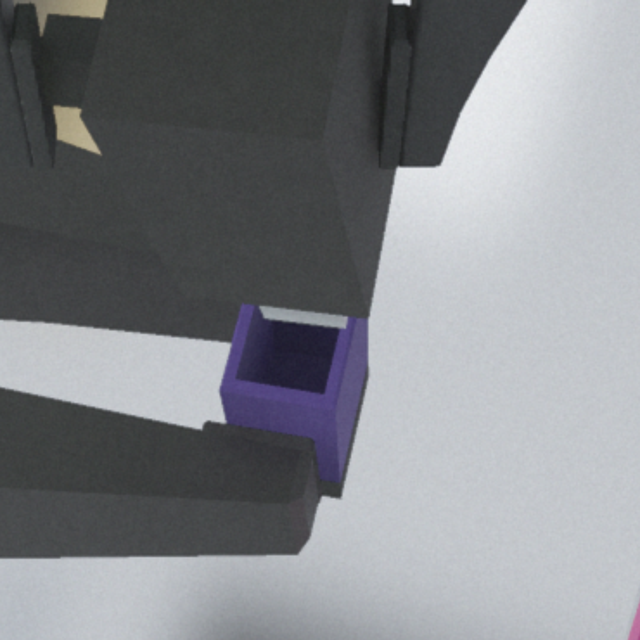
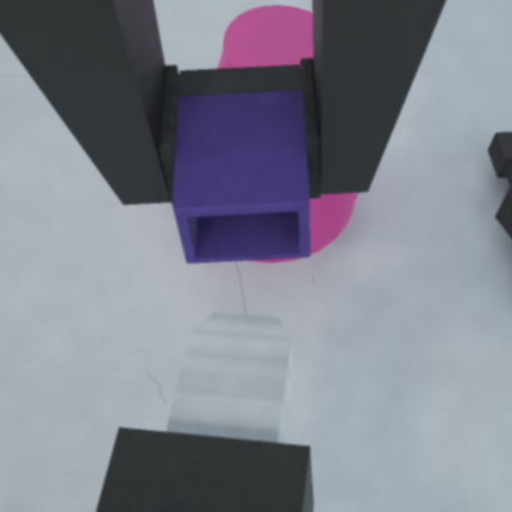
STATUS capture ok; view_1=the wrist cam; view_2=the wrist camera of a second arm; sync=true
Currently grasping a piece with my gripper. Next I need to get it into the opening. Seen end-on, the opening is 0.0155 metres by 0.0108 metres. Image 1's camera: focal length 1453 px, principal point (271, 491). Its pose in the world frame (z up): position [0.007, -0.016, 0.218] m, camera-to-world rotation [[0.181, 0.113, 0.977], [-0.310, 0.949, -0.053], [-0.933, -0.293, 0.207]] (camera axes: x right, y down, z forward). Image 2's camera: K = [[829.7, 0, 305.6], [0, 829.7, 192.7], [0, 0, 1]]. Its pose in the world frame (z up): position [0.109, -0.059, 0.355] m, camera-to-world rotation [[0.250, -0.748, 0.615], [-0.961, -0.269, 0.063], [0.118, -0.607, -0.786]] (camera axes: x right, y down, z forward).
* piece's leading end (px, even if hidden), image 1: (321, 282)
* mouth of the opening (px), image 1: (293, 330)
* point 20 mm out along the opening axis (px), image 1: (283, 237)
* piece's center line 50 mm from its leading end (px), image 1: (242, 38)
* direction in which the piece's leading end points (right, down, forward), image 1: [0.16, 0.25, 0.96]
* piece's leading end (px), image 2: (248, 323)
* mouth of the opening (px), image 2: (245, 236)
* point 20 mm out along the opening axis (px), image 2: (247, 364)
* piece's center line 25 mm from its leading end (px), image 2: (215, 505)
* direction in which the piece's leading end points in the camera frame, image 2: [0.11, -0.76, 0.63]
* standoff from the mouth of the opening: 12.0 mm
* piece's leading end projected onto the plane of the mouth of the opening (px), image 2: (247, 250)
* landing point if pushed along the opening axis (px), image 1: (325, 335)
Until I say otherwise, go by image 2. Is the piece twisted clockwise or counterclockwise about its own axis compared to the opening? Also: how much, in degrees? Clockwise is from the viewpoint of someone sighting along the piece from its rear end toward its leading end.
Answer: counterclockwise, 1 degree
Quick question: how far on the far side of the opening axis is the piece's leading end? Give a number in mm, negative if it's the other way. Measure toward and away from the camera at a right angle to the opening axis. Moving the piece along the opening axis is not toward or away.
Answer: 3.9
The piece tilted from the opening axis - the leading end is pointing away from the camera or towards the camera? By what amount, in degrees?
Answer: away, 2 degrees
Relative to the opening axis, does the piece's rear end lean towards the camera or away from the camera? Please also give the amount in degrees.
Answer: towards, 2 degrees
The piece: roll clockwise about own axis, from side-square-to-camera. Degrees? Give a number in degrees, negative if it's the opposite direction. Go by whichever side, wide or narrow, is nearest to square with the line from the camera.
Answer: -10
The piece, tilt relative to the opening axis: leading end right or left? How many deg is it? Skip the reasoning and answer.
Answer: right, 10 degrees
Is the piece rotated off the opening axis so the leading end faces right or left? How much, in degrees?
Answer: right, 10 degrees
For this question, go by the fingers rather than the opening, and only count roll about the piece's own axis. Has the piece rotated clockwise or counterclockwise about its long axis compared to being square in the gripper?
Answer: clockwise
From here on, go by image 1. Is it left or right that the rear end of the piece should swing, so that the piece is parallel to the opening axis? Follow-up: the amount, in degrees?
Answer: right, 6 degrees
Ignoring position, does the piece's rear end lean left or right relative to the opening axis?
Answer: left
